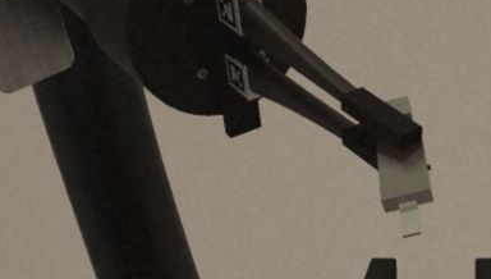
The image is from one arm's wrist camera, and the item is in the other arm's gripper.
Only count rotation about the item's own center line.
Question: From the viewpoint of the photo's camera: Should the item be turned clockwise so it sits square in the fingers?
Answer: Yes
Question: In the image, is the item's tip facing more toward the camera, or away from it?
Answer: Toward
